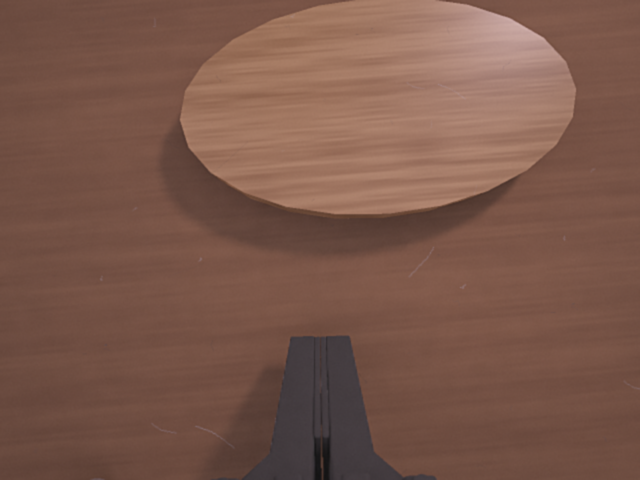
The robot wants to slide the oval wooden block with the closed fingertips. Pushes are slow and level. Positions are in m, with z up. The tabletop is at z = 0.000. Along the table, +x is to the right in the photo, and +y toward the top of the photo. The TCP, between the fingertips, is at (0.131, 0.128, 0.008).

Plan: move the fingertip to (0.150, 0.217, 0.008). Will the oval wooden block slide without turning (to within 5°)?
Yes.

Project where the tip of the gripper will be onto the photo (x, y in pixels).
(368, 133)

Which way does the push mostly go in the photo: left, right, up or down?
up

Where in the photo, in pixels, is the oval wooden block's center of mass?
(375, 111)

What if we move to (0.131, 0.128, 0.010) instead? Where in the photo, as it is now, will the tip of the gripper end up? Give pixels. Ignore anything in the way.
(320, 362)

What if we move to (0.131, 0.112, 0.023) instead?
(320, 421)

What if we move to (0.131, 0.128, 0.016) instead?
(320, 367)
